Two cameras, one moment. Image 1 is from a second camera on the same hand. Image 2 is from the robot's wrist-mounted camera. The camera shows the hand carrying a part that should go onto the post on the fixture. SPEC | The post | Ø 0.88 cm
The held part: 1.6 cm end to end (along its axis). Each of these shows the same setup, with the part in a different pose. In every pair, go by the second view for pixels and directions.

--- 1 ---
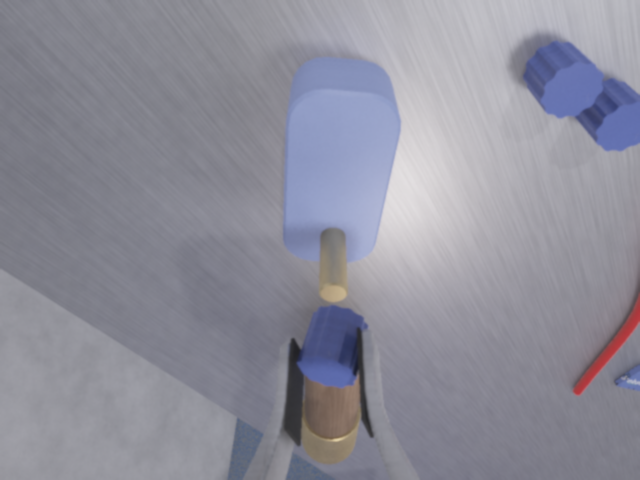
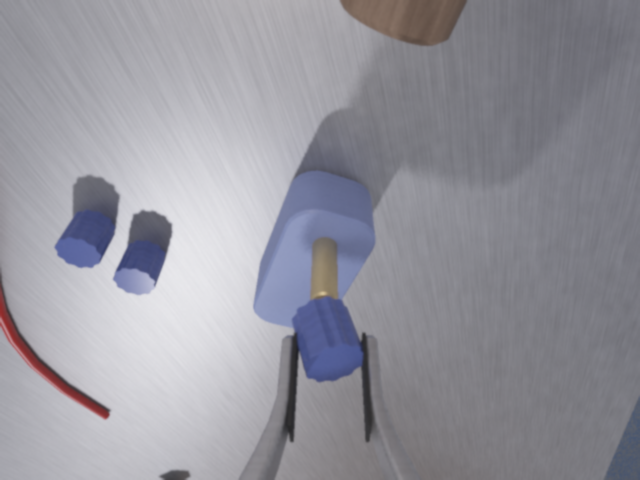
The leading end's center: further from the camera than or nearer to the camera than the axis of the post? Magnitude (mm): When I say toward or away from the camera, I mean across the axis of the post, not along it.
3.7 mm nearer
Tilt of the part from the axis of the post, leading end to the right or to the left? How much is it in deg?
15° left

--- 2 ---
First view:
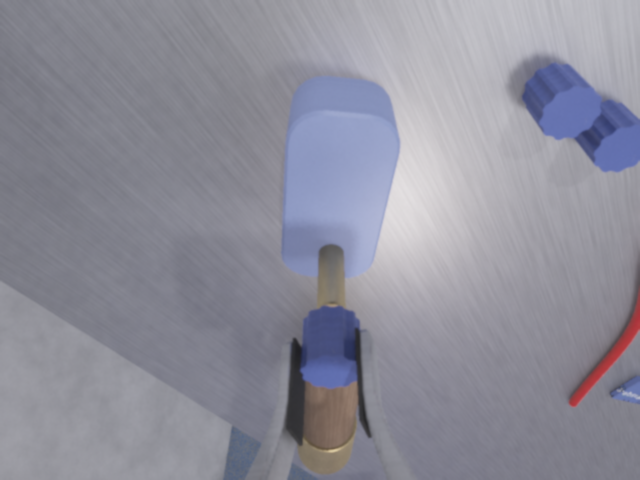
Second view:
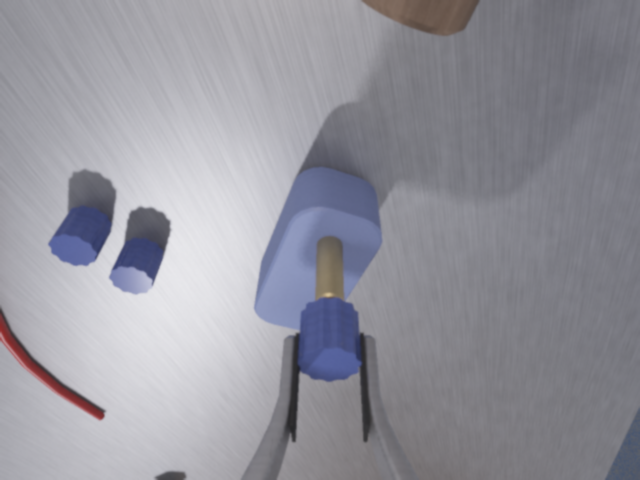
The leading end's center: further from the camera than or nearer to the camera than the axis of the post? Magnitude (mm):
0.1 mm further
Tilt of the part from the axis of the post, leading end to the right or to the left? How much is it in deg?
0°
